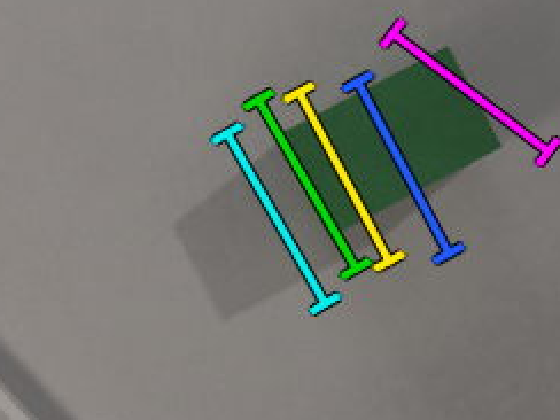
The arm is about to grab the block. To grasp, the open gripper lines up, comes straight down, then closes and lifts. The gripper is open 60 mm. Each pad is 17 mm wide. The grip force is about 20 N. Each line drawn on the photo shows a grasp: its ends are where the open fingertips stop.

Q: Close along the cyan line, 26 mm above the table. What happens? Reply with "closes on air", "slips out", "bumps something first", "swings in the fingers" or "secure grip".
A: closes on air
